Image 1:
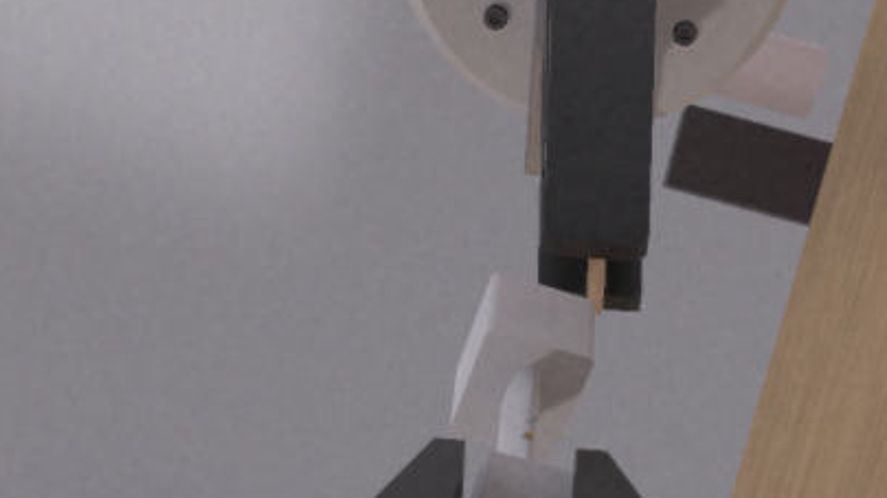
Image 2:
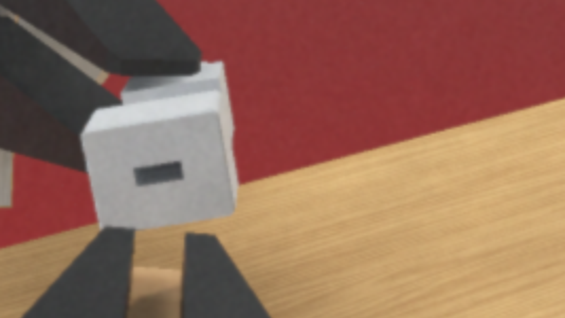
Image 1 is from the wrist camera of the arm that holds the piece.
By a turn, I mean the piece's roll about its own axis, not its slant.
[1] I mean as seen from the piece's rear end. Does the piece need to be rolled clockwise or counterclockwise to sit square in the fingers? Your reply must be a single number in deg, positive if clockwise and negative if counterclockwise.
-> -15
